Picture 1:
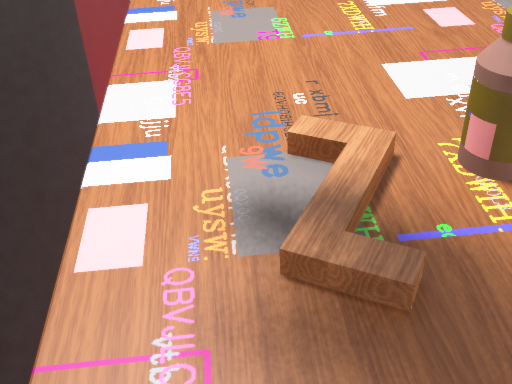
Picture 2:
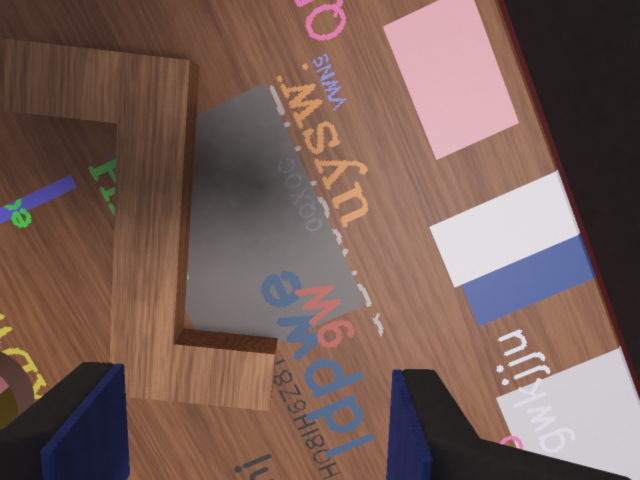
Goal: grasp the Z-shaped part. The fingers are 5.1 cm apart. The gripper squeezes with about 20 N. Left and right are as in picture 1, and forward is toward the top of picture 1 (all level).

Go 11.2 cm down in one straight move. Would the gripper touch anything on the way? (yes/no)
no
